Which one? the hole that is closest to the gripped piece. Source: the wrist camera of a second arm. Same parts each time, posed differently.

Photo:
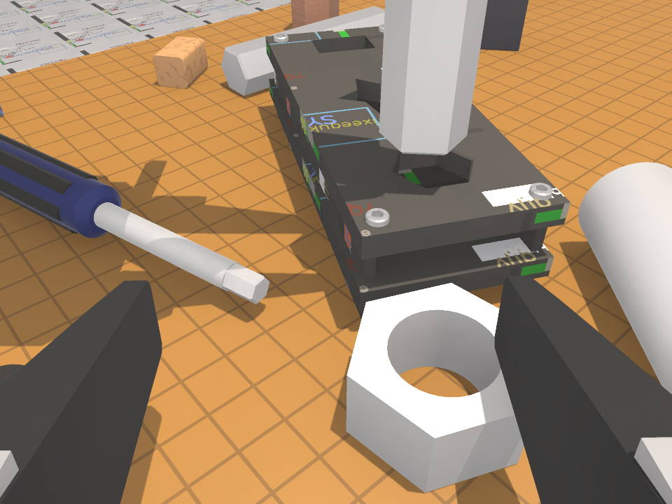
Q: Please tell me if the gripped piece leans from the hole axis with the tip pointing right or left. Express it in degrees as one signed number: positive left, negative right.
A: 0
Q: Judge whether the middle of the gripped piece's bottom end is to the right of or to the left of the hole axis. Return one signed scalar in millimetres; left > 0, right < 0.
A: 3.6
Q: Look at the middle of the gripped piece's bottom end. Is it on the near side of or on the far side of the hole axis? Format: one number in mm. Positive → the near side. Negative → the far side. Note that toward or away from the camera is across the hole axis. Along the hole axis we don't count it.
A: 6.4
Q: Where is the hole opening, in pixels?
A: [433, 164]

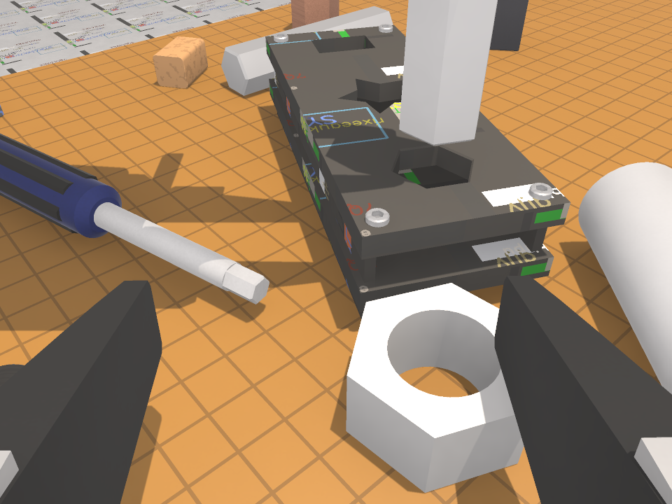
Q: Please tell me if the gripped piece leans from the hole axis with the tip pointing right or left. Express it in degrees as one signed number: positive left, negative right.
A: 0
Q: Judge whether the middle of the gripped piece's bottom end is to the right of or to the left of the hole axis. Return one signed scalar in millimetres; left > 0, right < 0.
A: -0.4
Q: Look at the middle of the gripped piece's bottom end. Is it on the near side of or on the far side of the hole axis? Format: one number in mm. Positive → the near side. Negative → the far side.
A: -0.2
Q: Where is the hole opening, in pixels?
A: [433, 164]

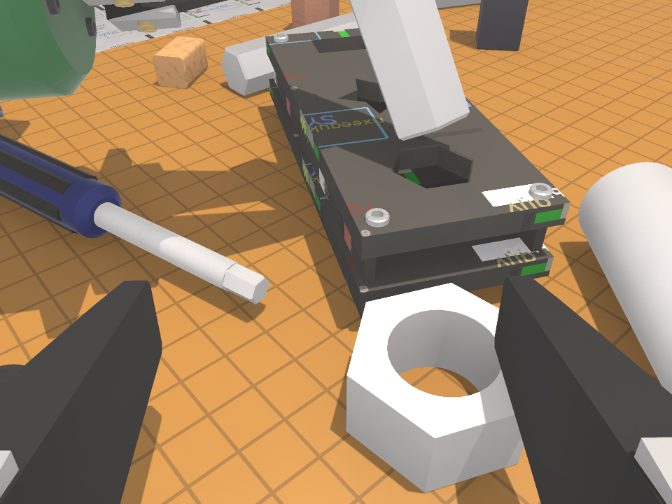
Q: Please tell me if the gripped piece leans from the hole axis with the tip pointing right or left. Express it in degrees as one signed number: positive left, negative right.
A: -25
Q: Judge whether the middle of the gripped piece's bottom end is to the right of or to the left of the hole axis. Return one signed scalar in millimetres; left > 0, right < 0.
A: 1.3
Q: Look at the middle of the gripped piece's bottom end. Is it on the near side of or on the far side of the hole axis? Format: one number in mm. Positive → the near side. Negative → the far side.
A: -3.1
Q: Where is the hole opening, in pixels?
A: [433, 164]

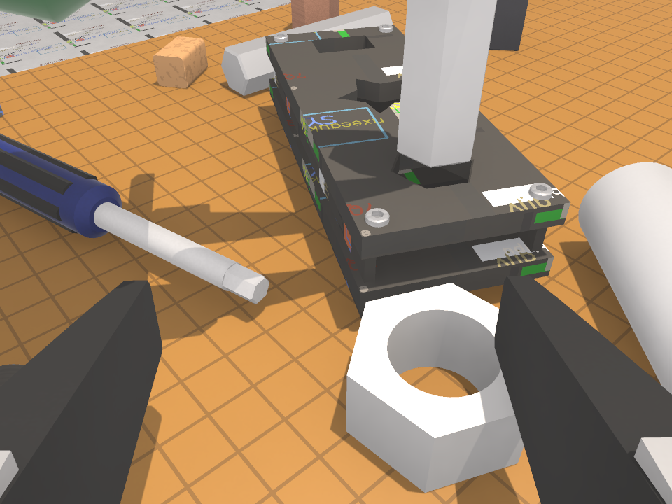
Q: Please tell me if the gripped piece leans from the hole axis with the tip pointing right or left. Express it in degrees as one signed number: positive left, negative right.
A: 0
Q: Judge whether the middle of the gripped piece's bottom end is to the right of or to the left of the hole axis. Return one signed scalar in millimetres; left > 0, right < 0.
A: -0.2
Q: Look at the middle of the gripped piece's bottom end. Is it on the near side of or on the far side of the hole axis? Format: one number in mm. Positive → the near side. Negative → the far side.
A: 0.3
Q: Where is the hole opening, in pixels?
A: [433, 164]

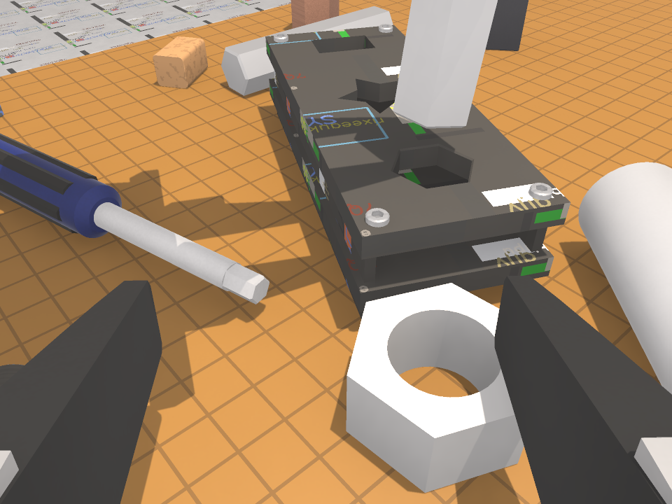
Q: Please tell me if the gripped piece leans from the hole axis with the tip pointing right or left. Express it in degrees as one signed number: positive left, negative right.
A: 5
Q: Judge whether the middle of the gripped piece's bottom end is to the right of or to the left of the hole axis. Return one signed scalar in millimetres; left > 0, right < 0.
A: 2.1
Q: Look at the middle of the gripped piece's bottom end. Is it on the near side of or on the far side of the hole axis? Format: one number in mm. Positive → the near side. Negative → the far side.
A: -4.6
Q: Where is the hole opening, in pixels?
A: [433, 164]

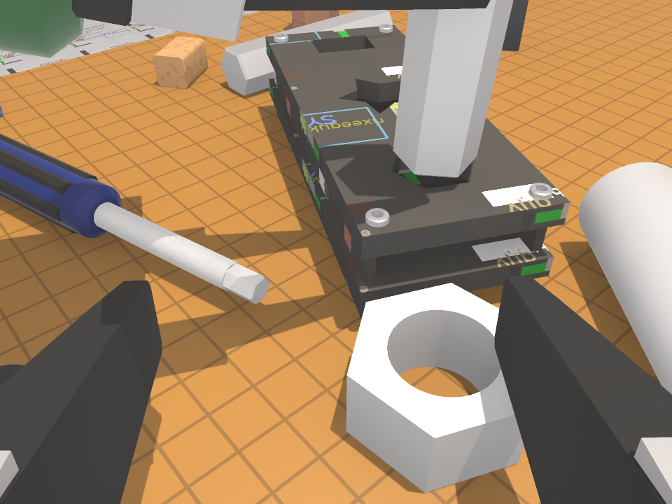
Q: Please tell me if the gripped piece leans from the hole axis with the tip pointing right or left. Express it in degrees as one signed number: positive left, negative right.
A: 3
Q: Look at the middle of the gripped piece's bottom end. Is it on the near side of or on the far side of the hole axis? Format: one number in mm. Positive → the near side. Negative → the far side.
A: 2.8
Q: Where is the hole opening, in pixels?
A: [433, 164]
